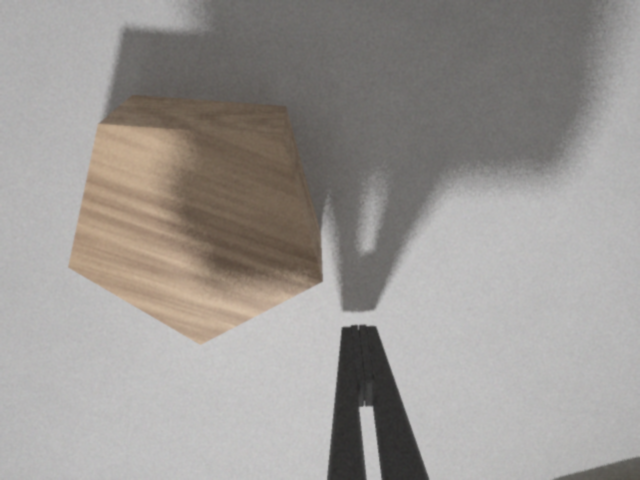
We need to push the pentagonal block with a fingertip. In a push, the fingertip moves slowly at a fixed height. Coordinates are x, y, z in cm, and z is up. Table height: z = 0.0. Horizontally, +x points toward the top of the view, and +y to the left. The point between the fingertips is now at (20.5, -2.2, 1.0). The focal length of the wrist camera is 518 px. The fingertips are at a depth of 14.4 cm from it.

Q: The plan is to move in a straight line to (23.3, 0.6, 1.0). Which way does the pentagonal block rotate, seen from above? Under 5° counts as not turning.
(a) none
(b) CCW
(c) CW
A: a

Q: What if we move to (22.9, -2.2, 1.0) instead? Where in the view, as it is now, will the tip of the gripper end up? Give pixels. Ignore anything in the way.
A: (363, 261)
